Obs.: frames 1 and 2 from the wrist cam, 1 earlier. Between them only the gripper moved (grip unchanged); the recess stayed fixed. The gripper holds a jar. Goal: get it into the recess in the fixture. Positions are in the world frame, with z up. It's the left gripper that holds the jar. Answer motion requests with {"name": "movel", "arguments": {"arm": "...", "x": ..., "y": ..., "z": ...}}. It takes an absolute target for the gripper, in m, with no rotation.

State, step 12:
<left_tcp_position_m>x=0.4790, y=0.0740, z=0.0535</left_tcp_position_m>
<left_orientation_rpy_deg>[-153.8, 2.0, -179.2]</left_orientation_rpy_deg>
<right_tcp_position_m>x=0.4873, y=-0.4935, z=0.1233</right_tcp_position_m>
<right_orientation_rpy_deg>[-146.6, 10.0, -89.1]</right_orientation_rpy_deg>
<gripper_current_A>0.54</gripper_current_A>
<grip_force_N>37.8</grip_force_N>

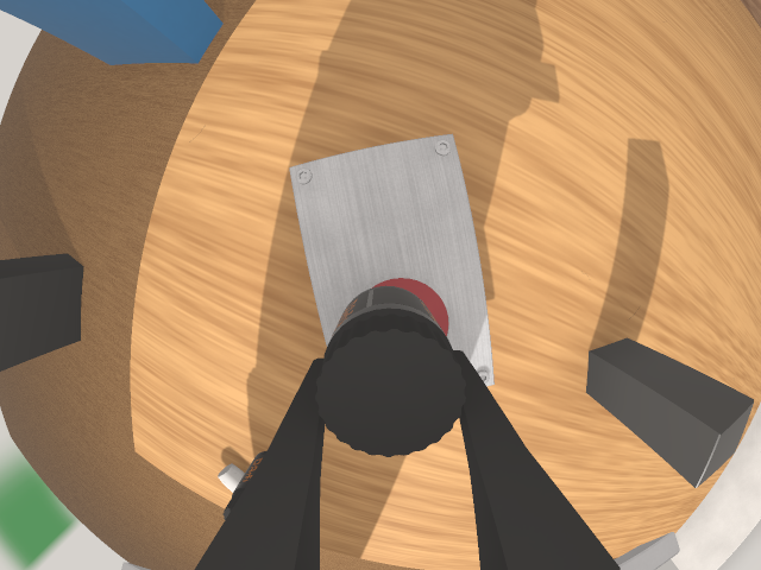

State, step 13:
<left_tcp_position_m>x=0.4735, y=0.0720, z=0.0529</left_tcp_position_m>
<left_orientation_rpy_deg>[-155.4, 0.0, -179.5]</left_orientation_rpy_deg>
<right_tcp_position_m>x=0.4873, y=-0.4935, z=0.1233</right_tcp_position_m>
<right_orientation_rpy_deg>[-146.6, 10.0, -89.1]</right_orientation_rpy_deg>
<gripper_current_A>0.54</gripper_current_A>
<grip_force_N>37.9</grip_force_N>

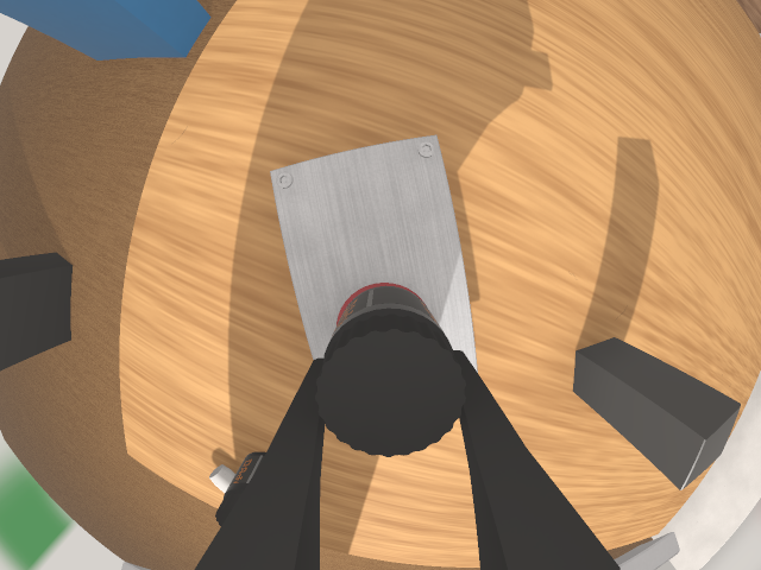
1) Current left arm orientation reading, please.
[-155.4, 0.0, -179.5]

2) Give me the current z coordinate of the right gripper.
0.1233

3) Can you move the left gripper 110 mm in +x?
{"name": "movel", "arguments": {"arm": "left", "x": 0.5835, "y": 0.0720, "z": 0.0529}}
